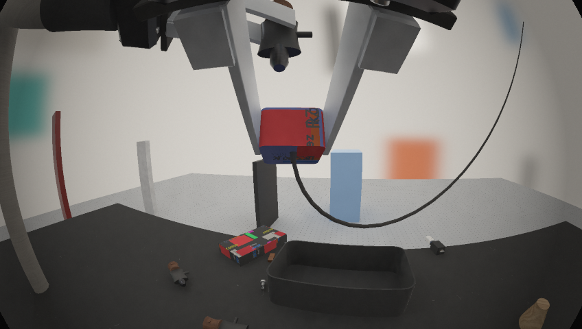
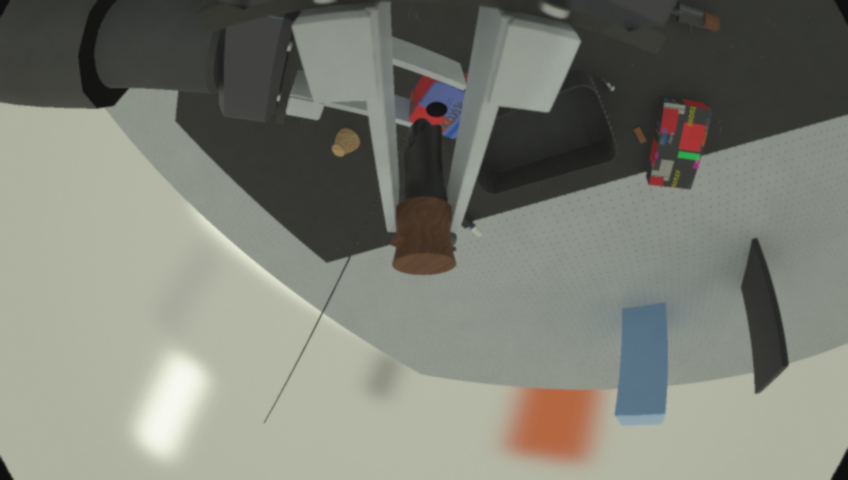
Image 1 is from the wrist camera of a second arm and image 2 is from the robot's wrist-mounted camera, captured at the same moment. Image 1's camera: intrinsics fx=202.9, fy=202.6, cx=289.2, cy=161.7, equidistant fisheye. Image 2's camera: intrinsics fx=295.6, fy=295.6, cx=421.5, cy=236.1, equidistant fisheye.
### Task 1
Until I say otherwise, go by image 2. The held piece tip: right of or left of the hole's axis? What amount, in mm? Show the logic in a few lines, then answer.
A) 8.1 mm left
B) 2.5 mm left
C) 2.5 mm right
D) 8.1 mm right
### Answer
Leading end at [421, 123], hole at [436, 109]
Gap along the axis ≈ 27.2 mm
Pushed straight in, it lands at [422, 90]
Its miss has a component of 14.1 px left
Scale that way ≈ 1.74 px/mm
Offset = 14.1 / 1.74 = 8.1 mm
Answer: A
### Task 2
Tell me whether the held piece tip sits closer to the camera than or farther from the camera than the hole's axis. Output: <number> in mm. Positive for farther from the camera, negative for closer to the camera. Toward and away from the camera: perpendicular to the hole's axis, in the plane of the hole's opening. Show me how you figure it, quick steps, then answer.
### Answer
Image 2: leading end at [421, 123], hole at [436, 109]
Image 1: leading end at [279, 68], hole at [293, 116]
Let g be the gap along the axis, d the offset away from image 2's camera, and s the offset to the right in image 2
s ≈ -8.1 mm
In image 2 it looks 6.6 mm out along the axis: 0.66 g + 0.75 d + 0.03 s = 6.6
In image 1 it looks 30.9 mm out along the axis: 0.87 g - 0.26 d - 0.41 s = 30.9
Solving: g = 27.3 mm, d = -14.9 mm
Answer: -14.9
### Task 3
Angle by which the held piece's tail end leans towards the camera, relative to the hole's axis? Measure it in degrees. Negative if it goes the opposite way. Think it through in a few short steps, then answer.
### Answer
Leading end at [421, 123]
50 mm back along its center line: [423, 208]
If it were straight, that would be at [420, 210]
The difference has a component of 1.3 px closer to the camera
At about 1.21 px/mm, that's 1.3 / 1.21 = 1.1 mm
Its tail end leans asin(1.1 / 50) = 1° that way, so its leading end points farther from the camera
Answer: 1
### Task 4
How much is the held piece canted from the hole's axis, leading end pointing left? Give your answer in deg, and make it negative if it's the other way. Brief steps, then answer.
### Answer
Leading end at [421, 123]
50 mm back along its center line: [423, 208]
If it were straight, that would be at [420, 210]
The difference has a component of 3.1 px right
At about 2.48 px/mm, that's 3.1 / 2.48 = 1.2 mm
Its tail end leans asin(1.2 / 50) = 1° that way, so its leading end points left
Answer: 1
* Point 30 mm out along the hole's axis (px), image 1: [292, 79]
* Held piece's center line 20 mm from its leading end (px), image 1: [279, 48]
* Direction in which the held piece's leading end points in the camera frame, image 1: [0.03, 0.96, -0.29]
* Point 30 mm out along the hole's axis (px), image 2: [437, 146]
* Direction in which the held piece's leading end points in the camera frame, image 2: [-0.01, -0.91, 0.42]
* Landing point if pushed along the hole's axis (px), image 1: [278, 103]
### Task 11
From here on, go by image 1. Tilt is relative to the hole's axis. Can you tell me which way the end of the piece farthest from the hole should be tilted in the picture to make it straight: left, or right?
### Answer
Right
